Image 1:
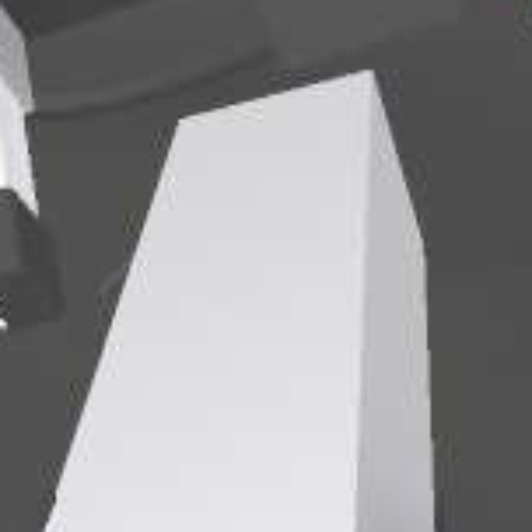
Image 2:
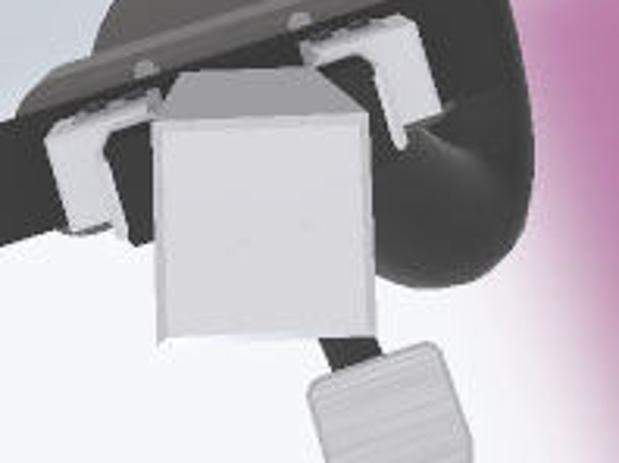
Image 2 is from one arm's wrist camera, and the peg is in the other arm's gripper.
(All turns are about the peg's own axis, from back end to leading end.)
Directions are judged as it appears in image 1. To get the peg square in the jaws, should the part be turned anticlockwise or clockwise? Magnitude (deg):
clockwise, 15°

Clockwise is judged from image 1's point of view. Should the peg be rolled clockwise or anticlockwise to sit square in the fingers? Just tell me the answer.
clockwise
